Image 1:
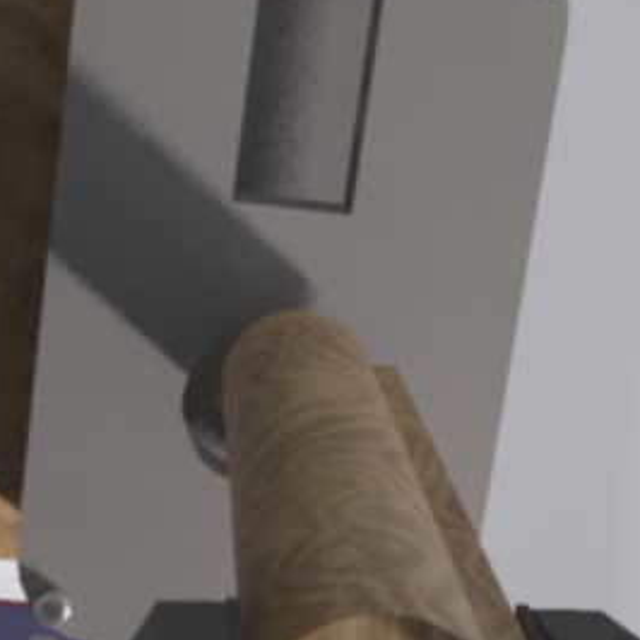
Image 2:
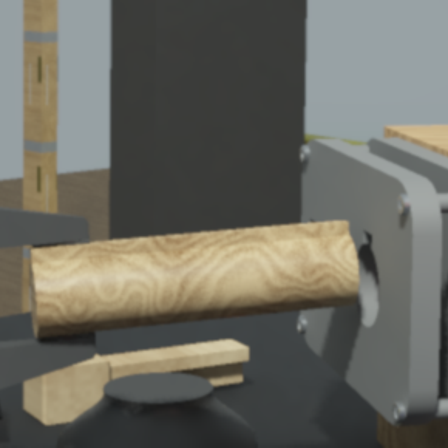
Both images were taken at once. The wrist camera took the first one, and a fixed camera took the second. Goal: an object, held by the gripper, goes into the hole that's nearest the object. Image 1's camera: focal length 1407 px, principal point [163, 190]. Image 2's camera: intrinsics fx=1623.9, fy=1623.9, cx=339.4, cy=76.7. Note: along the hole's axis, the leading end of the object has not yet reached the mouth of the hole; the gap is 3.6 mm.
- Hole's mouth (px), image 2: [366, 284]
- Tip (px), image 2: [348, 269]
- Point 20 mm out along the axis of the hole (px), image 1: [280, 463]
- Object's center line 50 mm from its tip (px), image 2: [170, 286]
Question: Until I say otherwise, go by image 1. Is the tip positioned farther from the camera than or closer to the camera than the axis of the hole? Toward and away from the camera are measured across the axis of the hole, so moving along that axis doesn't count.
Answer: Closer
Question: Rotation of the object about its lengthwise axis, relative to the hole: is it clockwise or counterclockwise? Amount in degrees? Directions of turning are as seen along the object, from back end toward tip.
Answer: Counterclockwise, 6°
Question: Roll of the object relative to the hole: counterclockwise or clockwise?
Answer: Counterclockwise
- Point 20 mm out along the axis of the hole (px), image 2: [296, 288]
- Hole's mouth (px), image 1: [263, 408]
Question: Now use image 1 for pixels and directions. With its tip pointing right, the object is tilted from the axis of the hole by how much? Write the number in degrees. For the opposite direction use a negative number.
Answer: +3
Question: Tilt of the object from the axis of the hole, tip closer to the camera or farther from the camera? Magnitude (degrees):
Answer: Farther, 2°
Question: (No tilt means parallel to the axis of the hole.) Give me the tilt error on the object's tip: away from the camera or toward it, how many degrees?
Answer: Away from the camera, 2°
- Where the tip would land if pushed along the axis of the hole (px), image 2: [360, 268]
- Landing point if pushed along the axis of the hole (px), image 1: [293, 373]
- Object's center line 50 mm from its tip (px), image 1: [332, 536]
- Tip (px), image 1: [297, 382]
